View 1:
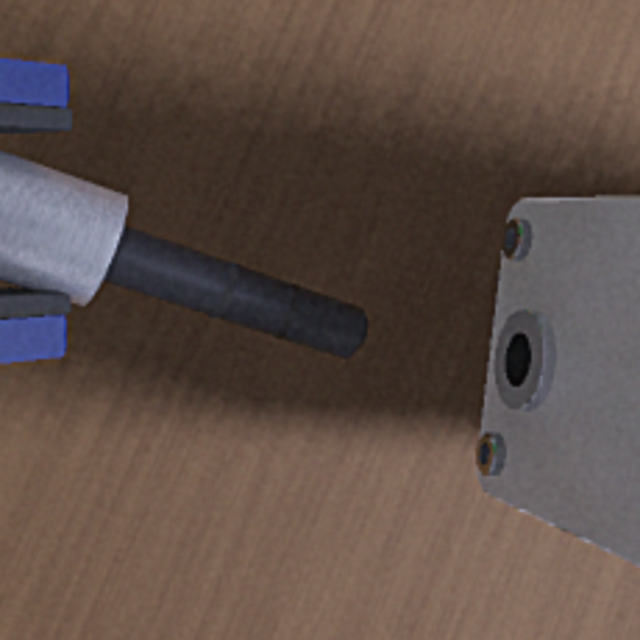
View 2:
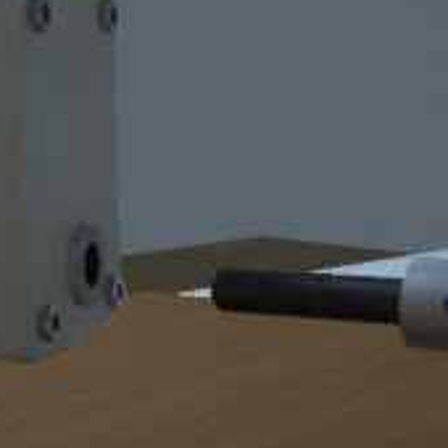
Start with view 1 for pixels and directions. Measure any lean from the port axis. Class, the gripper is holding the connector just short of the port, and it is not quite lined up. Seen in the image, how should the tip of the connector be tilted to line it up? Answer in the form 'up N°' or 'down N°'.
up 12°
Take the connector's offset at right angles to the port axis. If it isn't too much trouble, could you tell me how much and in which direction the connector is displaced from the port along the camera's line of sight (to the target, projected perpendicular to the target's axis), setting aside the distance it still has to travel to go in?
2.7 mm away from the camera
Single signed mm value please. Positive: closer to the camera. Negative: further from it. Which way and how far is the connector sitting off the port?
-2.7
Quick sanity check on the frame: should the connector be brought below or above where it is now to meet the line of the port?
Below
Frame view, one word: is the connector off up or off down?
up
